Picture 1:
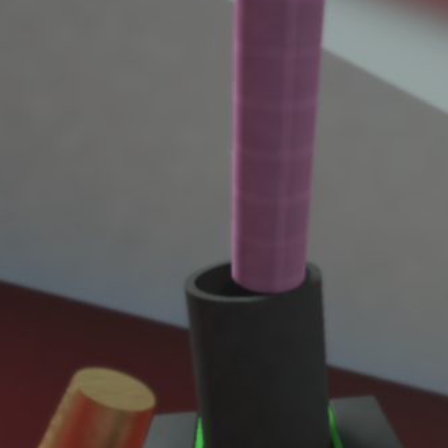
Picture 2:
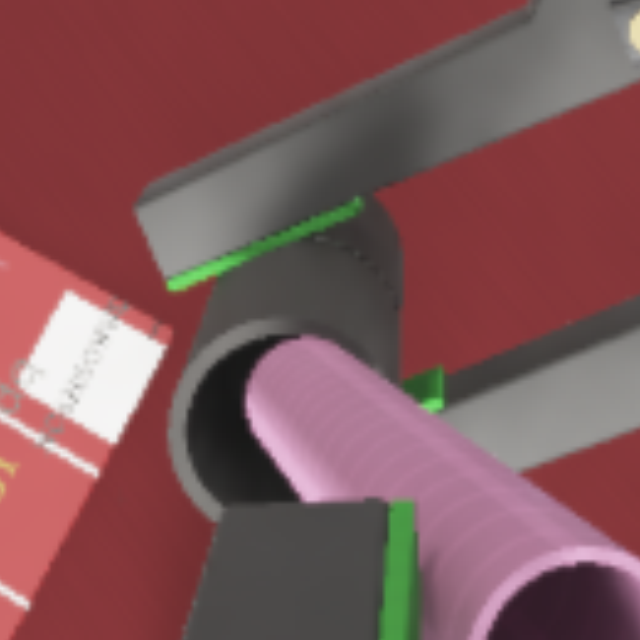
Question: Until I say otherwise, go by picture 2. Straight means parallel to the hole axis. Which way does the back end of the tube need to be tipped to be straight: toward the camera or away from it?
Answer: The back end needs to be tipped away from the camera.
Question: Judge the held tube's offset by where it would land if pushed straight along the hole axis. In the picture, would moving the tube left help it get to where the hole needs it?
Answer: Yes
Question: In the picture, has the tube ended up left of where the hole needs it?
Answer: No
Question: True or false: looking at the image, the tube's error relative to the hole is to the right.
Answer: True
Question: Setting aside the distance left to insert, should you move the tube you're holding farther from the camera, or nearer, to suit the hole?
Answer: Farther
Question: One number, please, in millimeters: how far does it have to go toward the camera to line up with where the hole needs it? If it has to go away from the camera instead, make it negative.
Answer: -3.7 mm
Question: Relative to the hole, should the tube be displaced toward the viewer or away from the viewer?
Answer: Away from the viewer
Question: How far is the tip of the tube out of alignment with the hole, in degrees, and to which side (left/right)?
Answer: 8 degrees, left
